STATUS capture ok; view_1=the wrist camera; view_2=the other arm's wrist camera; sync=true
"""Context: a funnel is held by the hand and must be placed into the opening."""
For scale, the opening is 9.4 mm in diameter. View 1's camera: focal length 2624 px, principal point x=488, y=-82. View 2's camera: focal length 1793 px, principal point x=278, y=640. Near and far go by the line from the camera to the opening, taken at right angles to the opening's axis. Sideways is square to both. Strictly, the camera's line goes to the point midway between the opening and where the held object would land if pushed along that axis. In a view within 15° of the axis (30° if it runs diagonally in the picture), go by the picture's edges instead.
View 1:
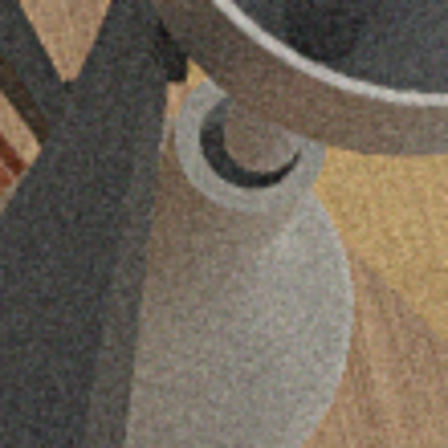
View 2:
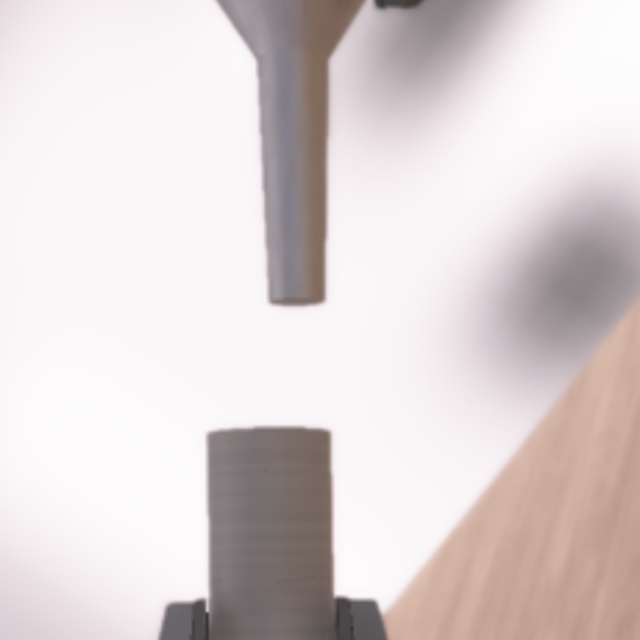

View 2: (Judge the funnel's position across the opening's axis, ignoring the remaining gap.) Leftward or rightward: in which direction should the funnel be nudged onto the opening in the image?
Leftward

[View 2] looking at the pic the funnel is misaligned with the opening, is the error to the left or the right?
to the right

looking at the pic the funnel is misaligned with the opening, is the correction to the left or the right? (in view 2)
to the left

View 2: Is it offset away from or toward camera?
Away
